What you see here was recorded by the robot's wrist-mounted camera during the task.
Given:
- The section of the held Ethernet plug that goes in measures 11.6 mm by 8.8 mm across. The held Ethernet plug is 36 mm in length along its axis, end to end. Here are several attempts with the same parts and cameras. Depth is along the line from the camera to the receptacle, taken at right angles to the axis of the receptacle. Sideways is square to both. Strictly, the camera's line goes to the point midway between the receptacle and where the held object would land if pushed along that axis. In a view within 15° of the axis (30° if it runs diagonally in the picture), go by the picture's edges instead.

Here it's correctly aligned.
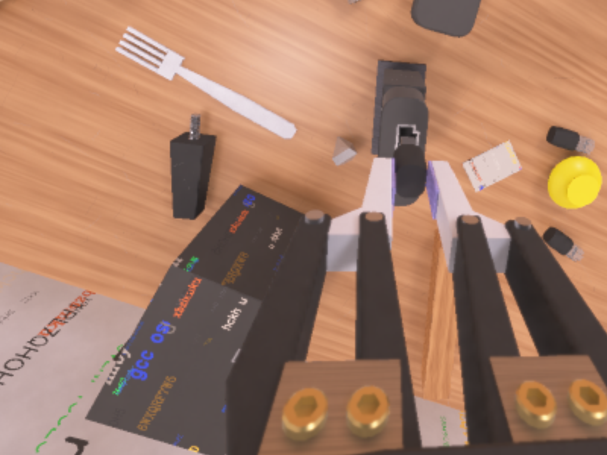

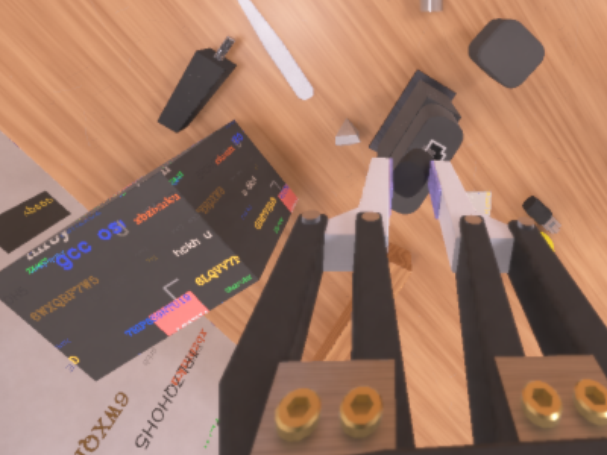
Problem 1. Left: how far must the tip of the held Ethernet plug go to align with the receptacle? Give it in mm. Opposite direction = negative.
-4.5
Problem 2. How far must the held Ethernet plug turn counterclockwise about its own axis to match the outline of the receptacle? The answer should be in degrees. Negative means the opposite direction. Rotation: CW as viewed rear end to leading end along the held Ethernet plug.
-2
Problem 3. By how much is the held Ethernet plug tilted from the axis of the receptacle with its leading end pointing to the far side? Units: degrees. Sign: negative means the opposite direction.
13
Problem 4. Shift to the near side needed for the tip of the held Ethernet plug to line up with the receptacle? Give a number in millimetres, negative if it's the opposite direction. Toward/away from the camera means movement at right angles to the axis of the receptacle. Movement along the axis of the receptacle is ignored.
-8.4
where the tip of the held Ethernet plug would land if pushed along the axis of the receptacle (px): [420, 142]

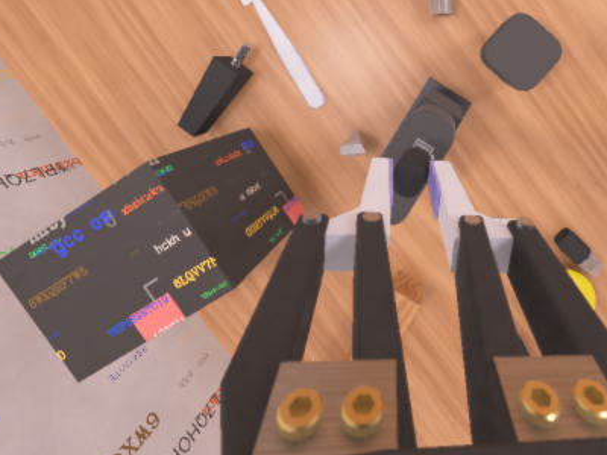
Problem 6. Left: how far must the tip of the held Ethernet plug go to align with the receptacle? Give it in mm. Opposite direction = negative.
0.0
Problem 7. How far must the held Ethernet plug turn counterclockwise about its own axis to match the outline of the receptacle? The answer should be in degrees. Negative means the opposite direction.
-2
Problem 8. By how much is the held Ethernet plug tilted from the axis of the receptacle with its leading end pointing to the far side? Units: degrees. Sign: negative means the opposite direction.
0
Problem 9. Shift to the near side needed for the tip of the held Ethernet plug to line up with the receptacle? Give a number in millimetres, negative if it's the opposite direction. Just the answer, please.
0.0
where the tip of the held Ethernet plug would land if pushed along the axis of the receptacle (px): [418, 155]

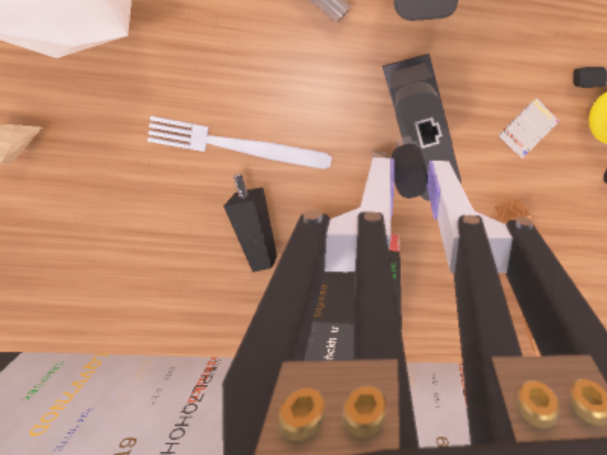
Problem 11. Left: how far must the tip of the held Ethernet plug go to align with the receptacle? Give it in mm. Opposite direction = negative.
-11.2
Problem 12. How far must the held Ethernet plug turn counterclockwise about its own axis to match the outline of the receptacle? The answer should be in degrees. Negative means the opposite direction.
0
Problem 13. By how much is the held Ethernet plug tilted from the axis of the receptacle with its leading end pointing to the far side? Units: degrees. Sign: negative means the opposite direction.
0
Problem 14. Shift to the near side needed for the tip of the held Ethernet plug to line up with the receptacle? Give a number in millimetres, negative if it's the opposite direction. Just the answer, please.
1.2
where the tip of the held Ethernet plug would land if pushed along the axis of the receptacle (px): [405, 139]

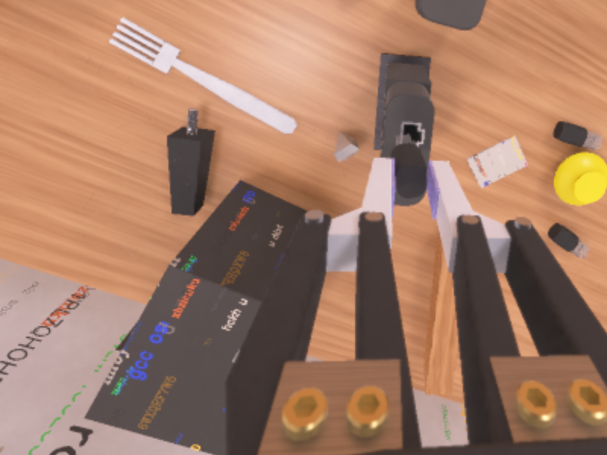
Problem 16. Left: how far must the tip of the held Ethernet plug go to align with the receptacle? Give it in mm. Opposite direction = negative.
-3.9
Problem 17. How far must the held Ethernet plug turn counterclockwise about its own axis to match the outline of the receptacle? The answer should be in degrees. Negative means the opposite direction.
-8
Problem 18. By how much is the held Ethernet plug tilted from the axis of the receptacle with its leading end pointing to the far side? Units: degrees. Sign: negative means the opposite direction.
-1
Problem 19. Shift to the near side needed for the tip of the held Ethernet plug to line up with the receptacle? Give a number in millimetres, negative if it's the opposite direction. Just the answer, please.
1.8
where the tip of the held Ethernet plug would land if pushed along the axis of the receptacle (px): [402, 140]

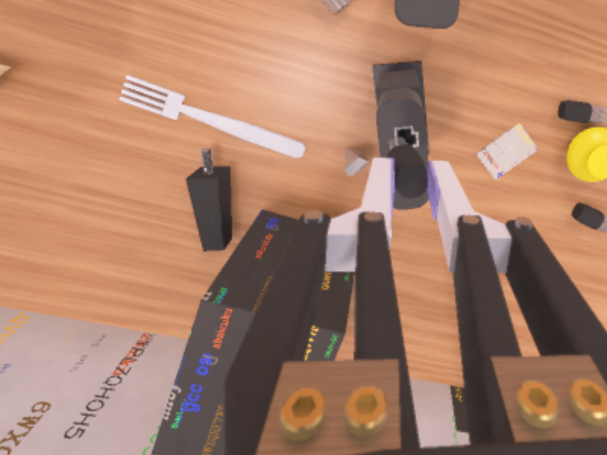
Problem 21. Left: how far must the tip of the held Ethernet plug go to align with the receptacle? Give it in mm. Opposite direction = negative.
-3.8
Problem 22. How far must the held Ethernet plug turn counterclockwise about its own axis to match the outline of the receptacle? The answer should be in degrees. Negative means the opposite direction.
-2
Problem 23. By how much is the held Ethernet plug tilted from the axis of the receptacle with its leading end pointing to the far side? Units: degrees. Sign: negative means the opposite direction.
0
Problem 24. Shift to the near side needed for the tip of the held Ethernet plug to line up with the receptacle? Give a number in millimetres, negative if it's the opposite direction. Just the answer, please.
0.2
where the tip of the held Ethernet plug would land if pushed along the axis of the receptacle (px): [397, 141]

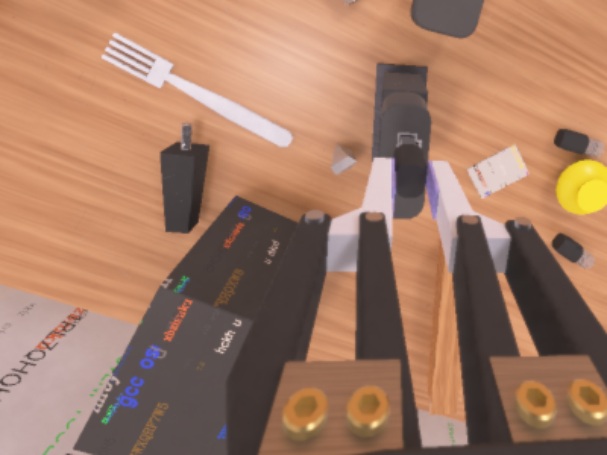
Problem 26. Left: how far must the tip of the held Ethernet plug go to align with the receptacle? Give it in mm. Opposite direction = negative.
-0.1
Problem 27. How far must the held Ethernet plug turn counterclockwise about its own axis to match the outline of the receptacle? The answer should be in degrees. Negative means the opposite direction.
0
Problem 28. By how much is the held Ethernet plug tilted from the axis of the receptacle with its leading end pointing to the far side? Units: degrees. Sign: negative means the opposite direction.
0
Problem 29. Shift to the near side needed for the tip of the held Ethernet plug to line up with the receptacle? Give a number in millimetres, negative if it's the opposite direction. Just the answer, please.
-0.3
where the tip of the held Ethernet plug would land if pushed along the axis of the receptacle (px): [406, 146]

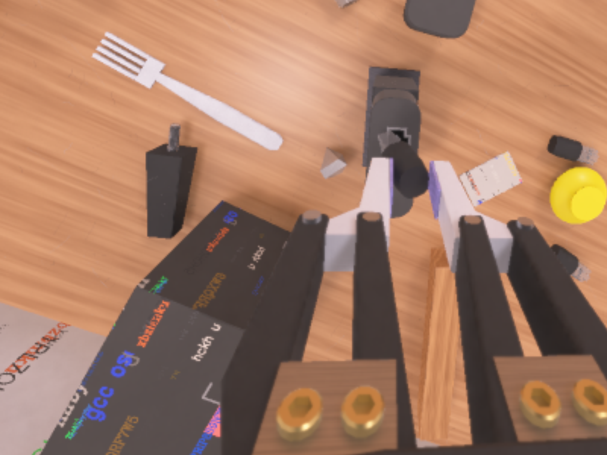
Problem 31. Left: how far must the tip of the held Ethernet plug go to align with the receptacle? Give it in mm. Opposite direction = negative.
-4.3
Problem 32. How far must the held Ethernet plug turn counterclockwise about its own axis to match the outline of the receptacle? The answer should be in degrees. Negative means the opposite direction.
-18
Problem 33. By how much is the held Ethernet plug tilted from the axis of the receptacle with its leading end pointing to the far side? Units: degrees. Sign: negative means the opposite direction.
-10
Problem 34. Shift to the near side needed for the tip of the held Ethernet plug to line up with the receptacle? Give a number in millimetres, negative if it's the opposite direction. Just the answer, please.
-0.5
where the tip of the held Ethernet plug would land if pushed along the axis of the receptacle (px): [386, 141]
